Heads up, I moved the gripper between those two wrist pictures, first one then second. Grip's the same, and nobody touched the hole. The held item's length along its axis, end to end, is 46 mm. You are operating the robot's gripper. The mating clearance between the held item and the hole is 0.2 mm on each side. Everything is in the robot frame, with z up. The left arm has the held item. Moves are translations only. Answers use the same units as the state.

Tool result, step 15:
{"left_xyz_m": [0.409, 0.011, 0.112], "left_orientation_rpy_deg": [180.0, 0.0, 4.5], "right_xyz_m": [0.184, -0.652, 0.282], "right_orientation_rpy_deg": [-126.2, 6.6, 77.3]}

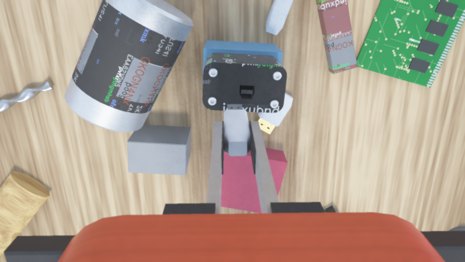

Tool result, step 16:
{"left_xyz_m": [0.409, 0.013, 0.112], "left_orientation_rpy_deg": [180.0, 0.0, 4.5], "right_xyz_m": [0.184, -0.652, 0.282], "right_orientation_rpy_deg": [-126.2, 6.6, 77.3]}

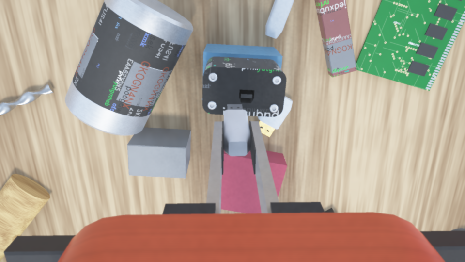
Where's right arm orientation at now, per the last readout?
[-126.2, 6.6, 77.3]
